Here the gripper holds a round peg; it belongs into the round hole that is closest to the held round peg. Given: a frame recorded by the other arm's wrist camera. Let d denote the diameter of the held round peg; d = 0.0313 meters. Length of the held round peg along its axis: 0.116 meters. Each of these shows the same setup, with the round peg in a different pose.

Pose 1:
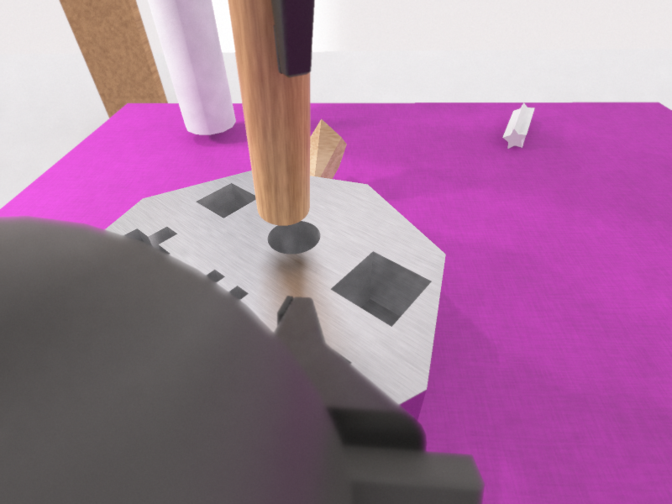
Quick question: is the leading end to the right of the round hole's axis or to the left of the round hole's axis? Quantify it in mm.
4.1 mm left

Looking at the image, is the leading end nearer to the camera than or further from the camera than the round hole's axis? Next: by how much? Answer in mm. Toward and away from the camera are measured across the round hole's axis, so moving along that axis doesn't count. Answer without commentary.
1.7 mm further

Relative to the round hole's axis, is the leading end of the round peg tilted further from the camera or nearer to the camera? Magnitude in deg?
9.3° further

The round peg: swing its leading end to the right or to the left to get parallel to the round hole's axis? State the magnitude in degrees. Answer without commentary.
2.7° right

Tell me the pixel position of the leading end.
(283, 206)

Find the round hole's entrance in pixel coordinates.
(294, 236)

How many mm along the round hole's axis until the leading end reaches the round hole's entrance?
22.4 mm

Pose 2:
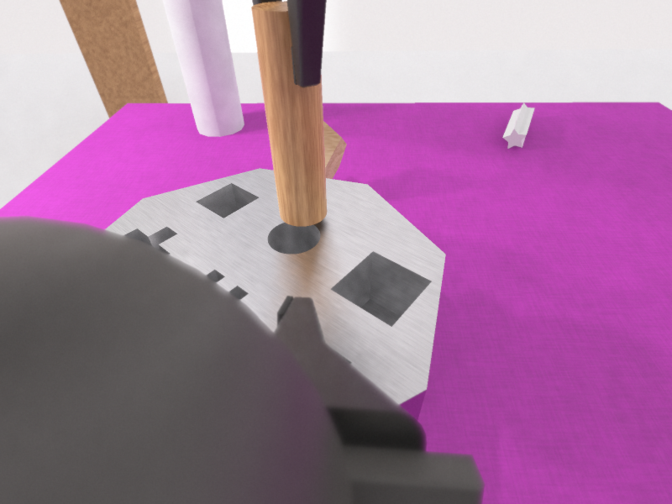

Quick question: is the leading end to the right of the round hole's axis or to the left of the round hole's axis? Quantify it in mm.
7.7 mm right

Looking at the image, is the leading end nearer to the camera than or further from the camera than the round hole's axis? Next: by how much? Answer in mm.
17.4 mm further

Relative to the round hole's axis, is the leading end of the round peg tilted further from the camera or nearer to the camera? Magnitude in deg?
1.3° nearer

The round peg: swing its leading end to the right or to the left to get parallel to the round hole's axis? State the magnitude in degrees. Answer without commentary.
0.1° right

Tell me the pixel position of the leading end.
(303, 212)

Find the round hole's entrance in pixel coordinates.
(294, 236)

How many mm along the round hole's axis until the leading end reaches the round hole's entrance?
5.6 mm

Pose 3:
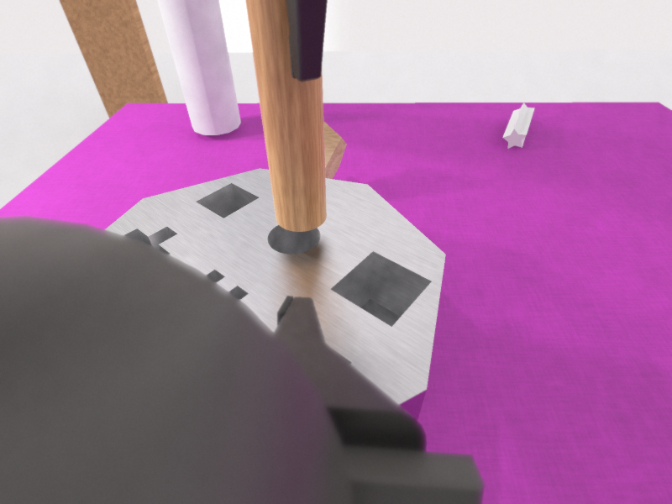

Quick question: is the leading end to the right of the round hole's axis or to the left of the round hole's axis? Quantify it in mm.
5.9 mm right

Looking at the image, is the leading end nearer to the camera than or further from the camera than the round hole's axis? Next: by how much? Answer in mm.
2.1 mm further

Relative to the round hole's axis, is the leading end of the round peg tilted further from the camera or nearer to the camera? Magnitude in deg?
0.3° nearer

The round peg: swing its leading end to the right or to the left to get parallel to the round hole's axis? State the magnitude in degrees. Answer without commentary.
0.5° right

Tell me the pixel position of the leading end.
(301, 216)

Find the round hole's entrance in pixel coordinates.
(294, 236)

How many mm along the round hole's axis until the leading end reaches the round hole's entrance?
14.0 mm

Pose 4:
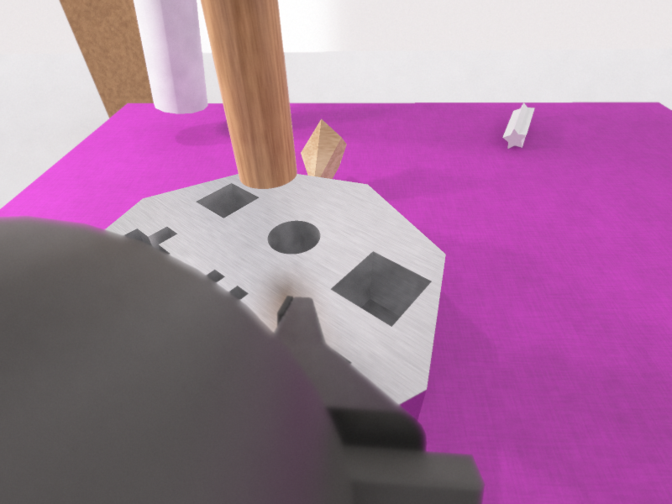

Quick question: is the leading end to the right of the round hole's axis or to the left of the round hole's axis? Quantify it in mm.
9.9 mm left

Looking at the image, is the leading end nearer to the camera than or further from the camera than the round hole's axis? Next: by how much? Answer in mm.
2.4 mm nearer

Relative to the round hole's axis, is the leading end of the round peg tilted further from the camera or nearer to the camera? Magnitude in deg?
1.8° nearer

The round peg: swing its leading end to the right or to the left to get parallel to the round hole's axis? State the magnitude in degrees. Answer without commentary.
0.5° left

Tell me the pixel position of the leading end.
(268, 174)

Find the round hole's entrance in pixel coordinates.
(294, 236)

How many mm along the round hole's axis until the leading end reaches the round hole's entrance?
47.6 mm

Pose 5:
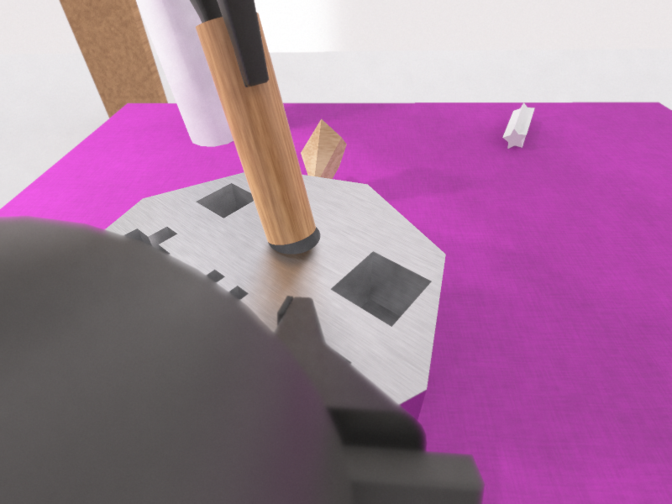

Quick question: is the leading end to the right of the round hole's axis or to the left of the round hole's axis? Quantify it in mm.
1.4 mm left

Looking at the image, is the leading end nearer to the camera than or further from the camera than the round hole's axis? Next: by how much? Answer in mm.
2.1 mm nearer

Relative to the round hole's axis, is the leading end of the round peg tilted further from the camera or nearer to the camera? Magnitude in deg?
15.7° nearer

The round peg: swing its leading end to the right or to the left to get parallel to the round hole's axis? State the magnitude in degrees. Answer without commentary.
9.0° left

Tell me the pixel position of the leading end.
(291, 232)

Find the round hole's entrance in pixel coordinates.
(294, 236)

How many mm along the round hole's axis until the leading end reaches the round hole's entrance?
5.0 mm

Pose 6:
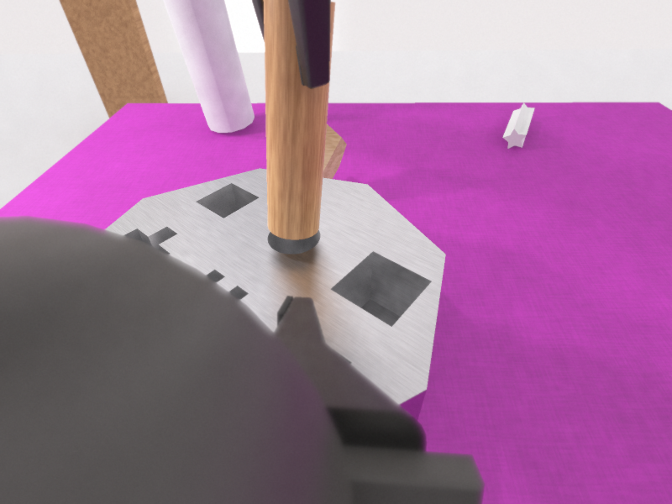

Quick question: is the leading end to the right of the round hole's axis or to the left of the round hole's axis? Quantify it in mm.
0.5 mm right

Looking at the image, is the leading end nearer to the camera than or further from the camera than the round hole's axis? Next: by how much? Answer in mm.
3.2 mm nearer

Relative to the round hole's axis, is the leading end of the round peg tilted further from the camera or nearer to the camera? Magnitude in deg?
6.0° nearer

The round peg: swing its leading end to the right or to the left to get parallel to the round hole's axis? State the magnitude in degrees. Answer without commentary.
7.0° right

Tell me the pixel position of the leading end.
(293, 225)

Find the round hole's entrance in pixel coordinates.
(294, 236)

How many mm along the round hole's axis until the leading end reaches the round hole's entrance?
11.1 mm

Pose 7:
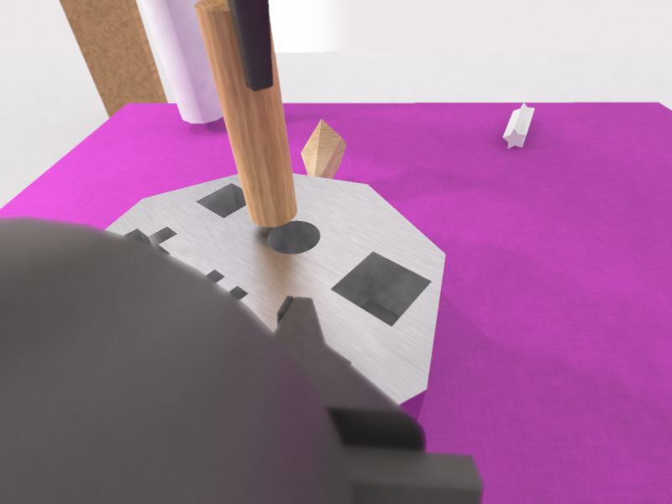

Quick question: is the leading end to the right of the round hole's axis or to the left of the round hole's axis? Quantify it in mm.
10.8 mm left

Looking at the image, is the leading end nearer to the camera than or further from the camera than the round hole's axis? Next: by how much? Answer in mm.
16.5 mm further

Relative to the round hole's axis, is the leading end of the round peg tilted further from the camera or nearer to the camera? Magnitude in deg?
3.1° further

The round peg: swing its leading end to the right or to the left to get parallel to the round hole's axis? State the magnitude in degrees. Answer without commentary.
1.9° left

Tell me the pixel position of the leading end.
(273, 211)

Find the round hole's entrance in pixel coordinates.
(294, 236)

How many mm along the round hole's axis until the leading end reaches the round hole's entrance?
9.7 mm
